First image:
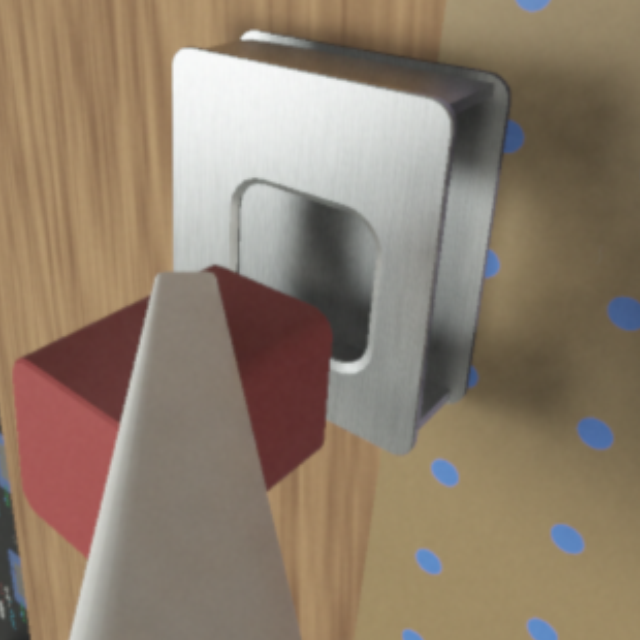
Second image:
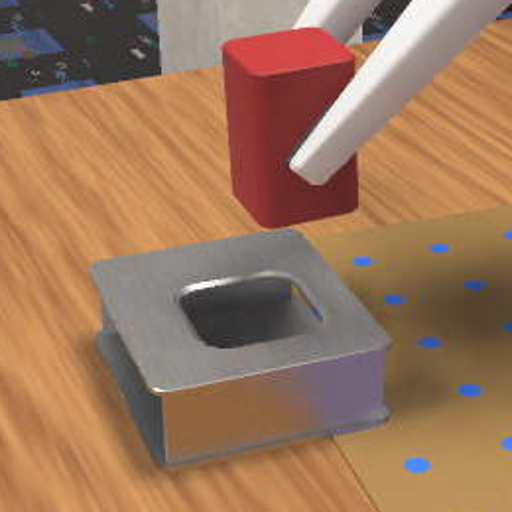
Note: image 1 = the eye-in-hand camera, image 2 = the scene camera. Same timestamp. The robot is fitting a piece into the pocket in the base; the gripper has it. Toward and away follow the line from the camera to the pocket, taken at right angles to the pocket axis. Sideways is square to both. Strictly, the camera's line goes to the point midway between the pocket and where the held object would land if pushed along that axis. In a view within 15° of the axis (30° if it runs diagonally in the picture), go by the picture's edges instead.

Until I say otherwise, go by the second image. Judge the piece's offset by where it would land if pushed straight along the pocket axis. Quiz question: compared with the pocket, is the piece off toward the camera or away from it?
Away from it
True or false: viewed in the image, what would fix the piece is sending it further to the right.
False
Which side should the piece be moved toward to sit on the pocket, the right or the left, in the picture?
left
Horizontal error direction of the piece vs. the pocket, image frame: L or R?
R
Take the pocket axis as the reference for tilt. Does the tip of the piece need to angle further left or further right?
Further left
